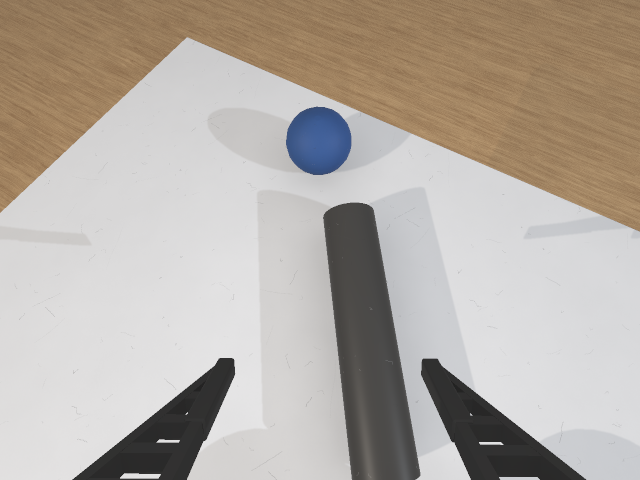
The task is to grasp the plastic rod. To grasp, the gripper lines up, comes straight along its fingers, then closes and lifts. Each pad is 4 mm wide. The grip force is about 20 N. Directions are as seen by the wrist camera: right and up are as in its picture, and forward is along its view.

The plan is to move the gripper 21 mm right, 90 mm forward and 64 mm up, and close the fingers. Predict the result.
The fingers miss it, and close on air.

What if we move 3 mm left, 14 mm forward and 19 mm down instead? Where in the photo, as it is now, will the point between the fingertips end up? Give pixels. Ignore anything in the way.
(318, 401)

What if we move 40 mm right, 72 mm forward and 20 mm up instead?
(395, 284)
